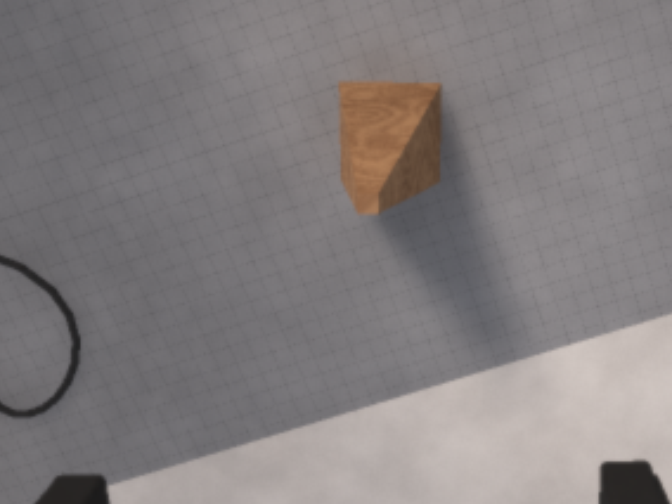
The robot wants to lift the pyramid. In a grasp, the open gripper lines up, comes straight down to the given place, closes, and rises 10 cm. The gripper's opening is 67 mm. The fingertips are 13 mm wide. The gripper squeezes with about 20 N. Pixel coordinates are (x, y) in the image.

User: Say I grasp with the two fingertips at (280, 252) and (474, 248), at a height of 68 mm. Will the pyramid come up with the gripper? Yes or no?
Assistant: No
